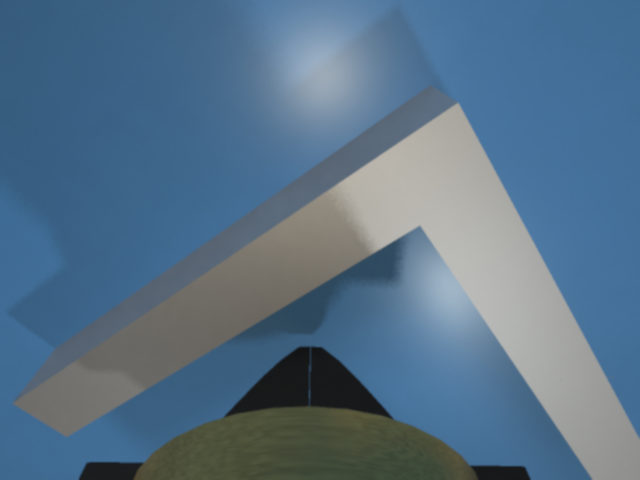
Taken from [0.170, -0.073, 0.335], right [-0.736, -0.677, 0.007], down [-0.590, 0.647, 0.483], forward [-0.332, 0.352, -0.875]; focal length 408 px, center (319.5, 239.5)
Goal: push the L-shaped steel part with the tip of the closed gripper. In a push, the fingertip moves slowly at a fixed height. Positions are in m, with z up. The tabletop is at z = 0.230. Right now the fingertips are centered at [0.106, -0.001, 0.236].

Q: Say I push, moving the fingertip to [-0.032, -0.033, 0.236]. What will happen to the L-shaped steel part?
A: It slides along with almost no turn.

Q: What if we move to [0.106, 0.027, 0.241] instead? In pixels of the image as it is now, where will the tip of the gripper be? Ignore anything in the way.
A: [255, 407]
